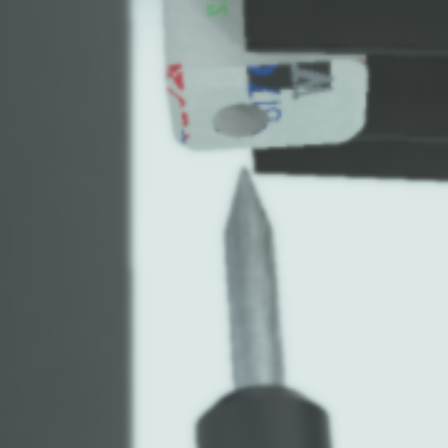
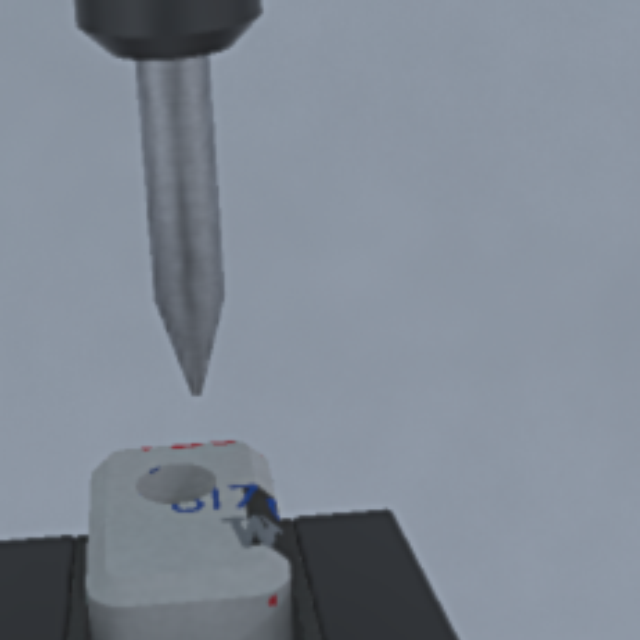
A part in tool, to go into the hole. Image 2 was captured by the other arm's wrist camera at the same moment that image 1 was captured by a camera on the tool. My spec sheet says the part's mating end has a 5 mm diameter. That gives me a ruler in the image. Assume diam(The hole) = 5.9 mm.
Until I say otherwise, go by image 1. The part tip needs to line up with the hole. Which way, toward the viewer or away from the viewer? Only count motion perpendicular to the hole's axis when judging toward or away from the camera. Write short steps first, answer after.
Image 1: leading end at (243, 167), hole at (240, 120)
Image 2: leading end at (196, 394), hole at (176, 483)
Let g be the gap along the axis, d the offset away from image 1's camera, and s the offset to the right in image 1
s ≈ 0.0 mm
In image 1 it looks 4.5 mm out along the axis: 0.82 g + 0.58 d = 4.5
In image 2 it looks 1.9 mm across the axis (right is positive): -1.0 d = 1.9
Solving: g = 6.8 mm, d = -1.9 mm
=> Away
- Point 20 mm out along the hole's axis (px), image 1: (253, 293)
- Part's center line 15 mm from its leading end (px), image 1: (253, 302)
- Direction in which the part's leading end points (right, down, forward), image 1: [-0.08, -0.91, 0.41]
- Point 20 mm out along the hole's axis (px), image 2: (156, 224)
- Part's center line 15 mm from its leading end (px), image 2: (182, 195)
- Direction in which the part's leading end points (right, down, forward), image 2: [0.07, 0.96, 0.29]
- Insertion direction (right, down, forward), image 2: [0.07, 0.96, 0.29]
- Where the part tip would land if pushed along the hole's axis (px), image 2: (202, 481)
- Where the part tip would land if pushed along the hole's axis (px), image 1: (239, 109)
